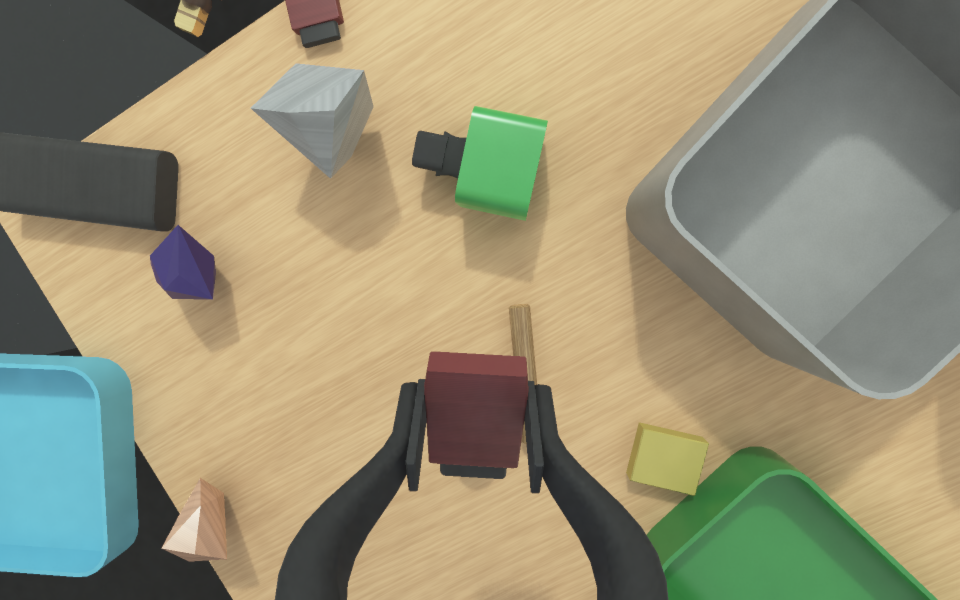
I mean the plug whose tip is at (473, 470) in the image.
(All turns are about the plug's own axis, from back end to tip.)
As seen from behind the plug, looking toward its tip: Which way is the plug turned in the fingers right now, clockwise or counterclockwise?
Clockwise

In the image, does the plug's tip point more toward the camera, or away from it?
Away

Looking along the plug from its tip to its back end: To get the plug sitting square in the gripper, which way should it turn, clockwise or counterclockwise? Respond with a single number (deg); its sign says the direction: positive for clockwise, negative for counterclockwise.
+2

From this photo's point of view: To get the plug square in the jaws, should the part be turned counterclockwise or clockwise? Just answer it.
Counterclockwise

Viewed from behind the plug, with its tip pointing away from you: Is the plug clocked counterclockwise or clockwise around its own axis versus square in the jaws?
Clockwise
